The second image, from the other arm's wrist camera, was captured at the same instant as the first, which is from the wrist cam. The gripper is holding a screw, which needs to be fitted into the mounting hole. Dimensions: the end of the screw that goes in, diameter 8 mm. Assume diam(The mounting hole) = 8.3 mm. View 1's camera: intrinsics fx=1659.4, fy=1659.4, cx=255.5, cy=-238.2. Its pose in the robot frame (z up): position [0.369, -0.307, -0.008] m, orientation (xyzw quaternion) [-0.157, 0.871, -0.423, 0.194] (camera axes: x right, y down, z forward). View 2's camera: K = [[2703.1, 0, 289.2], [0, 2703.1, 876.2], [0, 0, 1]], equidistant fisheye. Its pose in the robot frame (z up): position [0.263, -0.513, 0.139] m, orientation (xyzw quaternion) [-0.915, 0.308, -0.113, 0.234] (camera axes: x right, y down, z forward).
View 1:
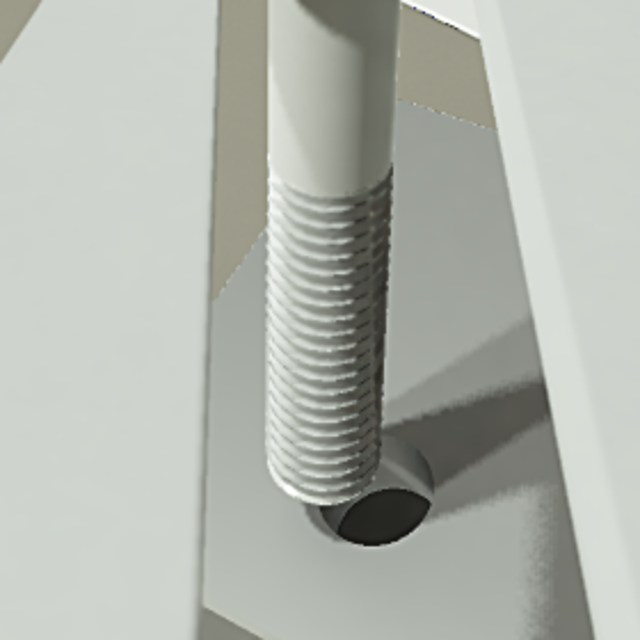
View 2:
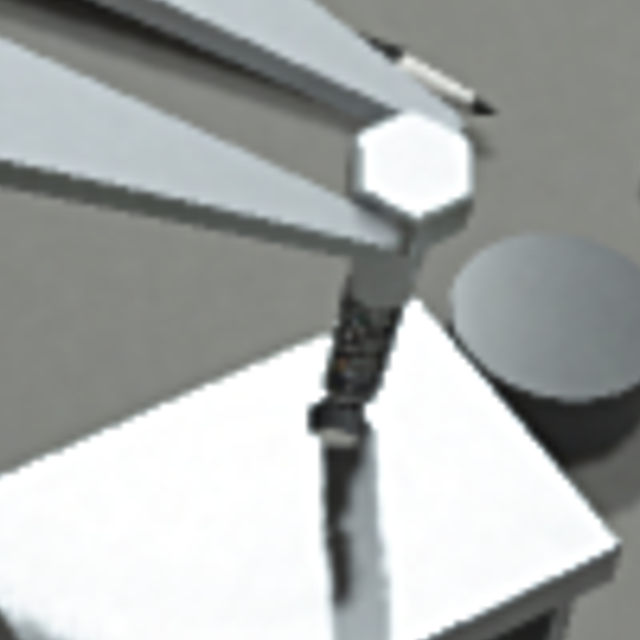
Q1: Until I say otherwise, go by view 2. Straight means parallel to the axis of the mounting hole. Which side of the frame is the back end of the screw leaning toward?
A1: Right
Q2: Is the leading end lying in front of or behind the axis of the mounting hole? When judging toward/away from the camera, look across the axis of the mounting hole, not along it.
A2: Behind
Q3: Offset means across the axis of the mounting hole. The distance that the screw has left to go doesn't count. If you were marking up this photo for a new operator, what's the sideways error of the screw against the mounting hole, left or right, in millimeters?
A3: Right, 1.2 mm
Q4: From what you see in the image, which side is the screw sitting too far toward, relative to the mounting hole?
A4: The right
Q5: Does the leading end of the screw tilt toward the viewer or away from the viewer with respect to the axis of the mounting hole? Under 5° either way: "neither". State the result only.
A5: Away
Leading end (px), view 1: (322, 459)
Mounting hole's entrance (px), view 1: (375, 489)
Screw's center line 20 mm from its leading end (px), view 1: (328, 240)
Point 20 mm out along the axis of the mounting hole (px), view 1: (323, 315)
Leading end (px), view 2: (351, 383)
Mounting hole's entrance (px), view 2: (336, 420)
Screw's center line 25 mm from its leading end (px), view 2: (378, 288)
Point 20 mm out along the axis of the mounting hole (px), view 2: (349, 311)
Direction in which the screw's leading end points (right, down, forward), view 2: [-0.11, 0.27, 0.96]
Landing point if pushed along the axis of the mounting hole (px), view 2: (348, 404)
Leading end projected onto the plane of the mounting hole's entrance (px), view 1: (332, 490)
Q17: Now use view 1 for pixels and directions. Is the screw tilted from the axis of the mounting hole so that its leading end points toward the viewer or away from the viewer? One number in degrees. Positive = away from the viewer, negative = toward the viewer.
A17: -6
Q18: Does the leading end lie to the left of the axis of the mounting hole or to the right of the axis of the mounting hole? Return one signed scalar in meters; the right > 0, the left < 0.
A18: -0.0029
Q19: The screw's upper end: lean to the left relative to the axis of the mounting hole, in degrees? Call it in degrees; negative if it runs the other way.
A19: -13
